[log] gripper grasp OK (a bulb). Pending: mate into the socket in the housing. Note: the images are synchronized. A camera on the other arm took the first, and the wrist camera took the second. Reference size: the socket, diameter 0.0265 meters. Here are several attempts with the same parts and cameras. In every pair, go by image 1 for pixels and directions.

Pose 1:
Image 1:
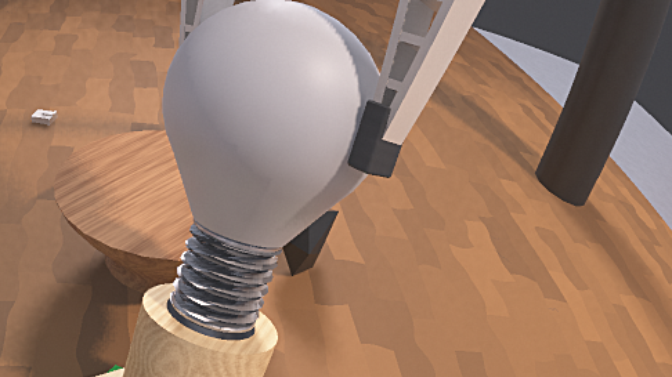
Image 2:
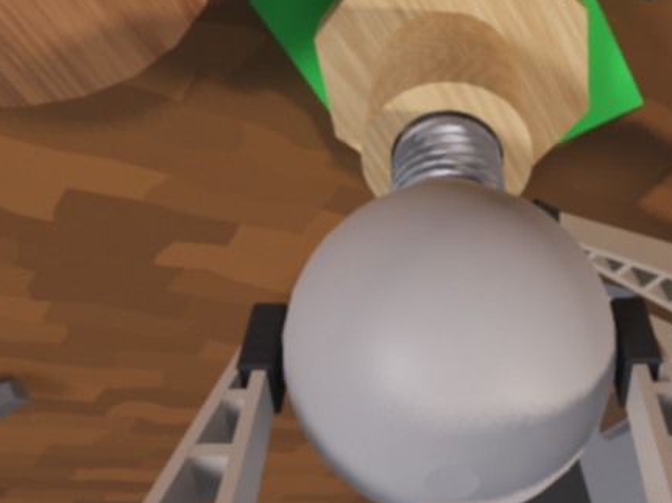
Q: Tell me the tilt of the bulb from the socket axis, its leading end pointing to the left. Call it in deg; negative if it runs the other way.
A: 0
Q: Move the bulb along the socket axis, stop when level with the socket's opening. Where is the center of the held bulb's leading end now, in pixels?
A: (211, 315)
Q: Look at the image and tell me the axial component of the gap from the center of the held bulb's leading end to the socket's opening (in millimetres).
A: 1.2

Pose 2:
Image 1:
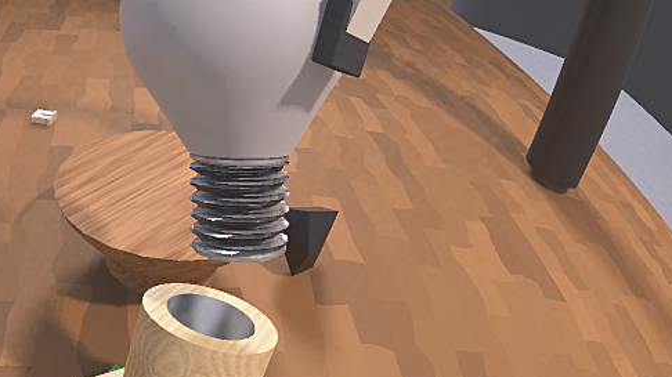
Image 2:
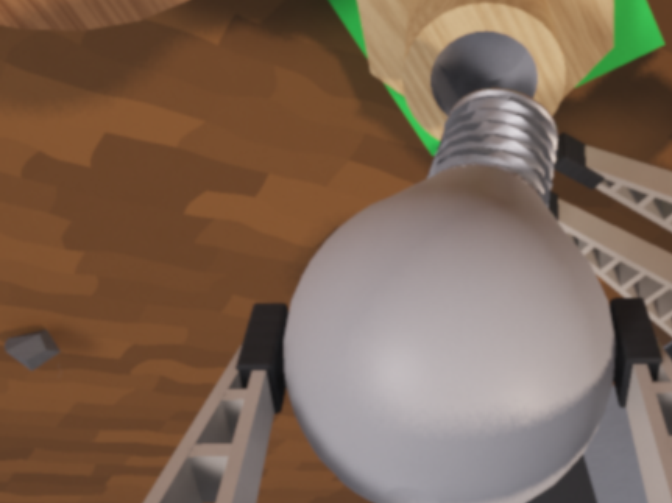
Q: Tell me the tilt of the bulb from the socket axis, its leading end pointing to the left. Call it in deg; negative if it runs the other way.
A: -16
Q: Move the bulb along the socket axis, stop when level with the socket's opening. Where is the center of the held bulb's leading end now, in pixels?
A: (215, 321)
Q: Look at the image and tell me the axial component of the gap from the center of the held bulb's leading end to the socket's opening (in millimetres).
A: 22.3

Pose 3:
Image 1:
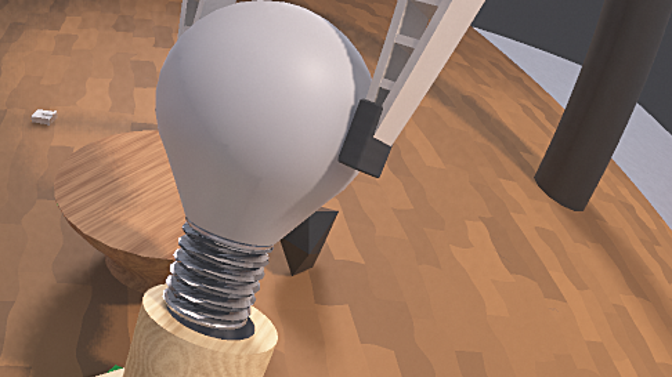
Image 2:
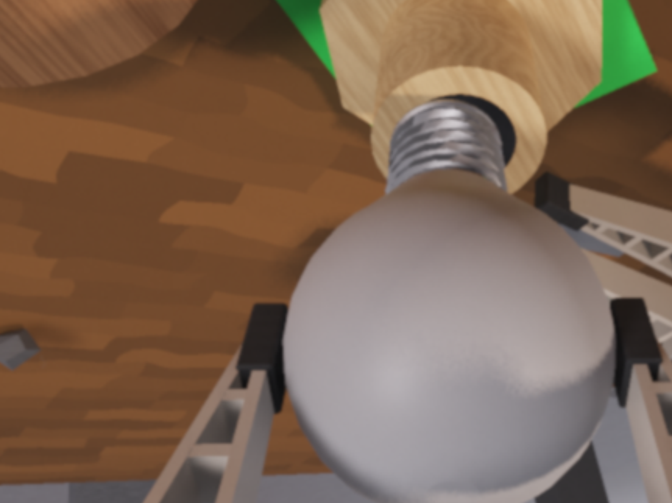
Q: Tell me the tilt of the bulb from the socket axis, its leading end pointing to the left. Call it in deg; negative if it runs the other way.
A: 0
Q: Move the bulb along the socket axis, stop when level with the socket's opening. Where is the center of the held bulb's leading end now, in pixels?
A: (204, 310)
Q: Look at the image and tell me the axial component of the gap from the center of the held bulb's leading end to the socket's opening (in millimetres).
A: 0.5
